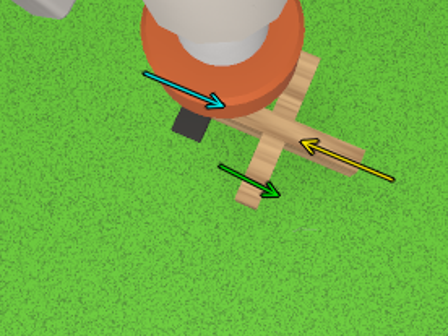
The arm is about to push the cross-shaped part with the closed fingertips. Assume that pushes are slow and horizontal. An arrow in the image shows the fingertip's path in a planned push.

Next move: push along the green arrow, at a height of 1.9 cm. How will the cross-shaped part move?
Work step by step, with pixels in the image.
The push goes from (220, 166) to (277, 195).
In the image, it goes mostly right.
The center of mass is at (277, 130).
The push's line passes below the center of mass.
Pushing right, below the center of mass, turns it counterclockwise.
Answer: It slides, and turns counterclockwise by about 30° (seen from above).
